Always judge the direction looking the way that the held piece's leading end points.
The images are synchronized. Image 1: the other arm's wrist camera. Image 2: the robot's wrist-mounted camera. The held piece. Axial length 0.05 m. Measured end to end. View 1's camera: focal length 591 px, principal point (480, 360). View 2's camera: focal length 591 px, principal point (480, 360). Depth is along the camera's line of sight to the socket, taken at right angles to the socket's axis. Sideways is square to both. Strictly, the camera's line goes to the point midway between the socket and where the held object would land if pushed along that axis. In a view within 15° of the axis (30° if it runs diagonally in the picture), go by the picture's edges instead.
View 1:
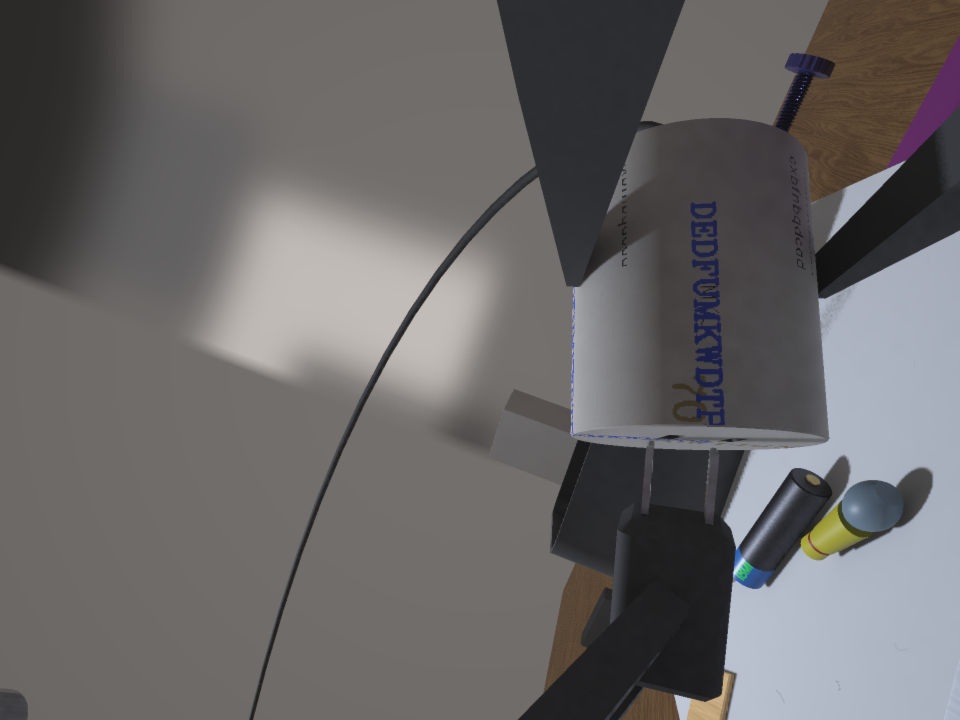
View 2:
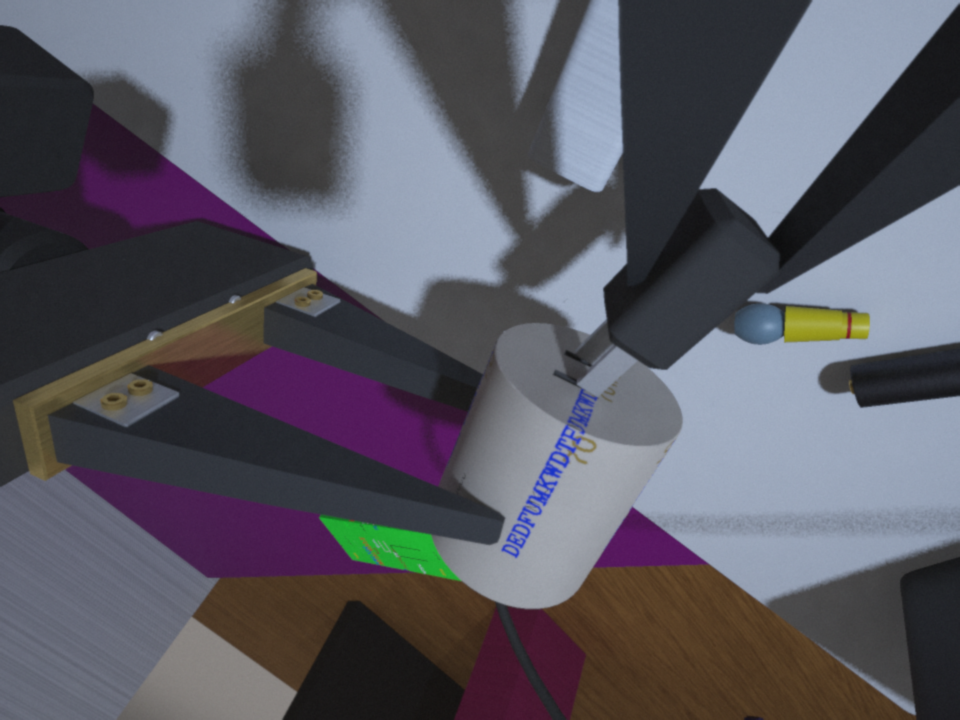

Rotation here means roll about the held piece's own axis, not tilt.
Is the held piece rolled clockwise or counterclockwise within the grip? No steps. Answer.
Clockwise
